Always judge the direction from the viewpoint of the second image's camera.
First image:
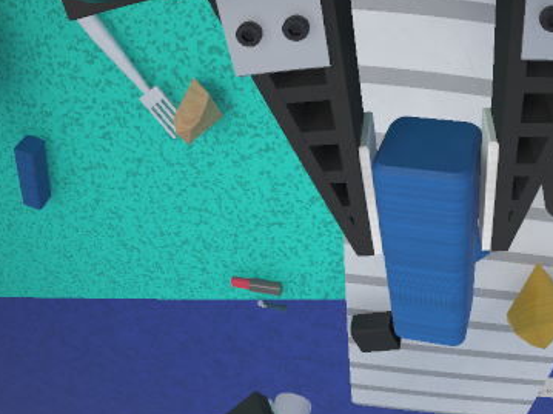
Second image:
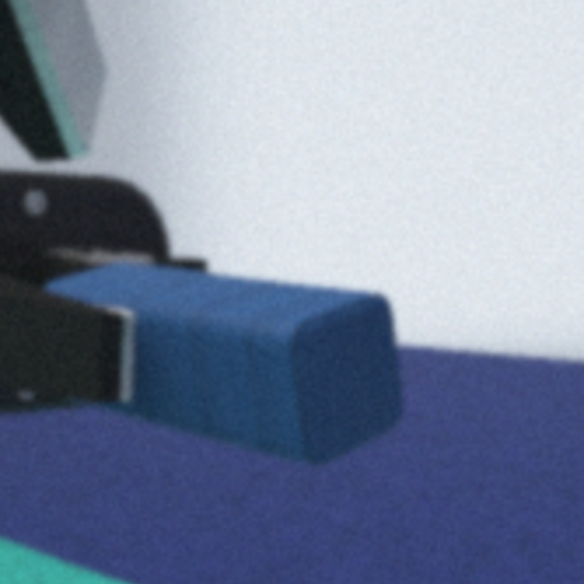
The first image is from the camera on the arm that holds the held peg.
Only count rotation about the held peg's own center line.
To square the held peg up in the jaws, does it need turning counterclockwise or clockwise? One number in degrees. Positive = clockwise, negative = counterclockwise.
13.1
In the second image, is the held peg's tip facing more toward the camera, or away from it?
Toward
